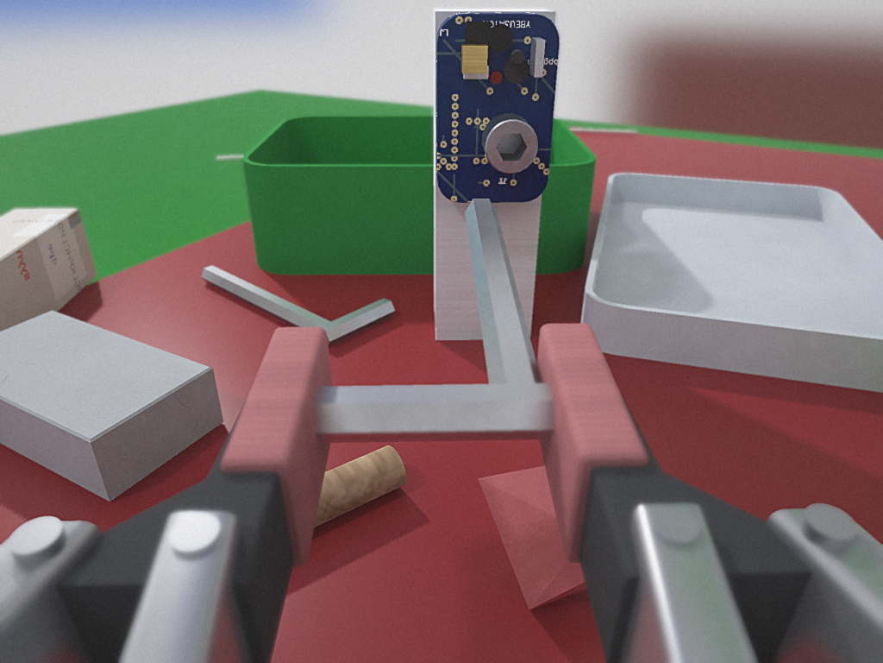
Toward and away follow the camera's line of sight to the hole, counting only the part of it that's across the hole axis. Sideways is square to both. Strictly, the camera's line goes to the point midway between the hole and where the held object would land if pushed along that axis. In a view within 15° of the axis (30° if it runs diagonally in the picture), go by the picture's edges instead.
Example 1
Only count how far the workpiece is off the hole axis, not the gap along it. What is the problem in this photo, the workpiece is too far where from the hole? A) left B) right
A
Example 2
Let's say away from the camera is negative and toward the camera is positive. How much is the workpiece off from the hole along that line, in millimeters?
-5 mm
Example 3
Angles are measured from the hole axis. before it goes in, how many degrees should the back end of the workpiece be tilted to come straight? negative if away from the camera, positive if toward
+1.7°
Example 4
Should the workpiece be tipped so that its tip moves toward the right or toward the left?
Its tip should move toward the left.
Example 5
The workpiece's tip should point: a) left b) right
a
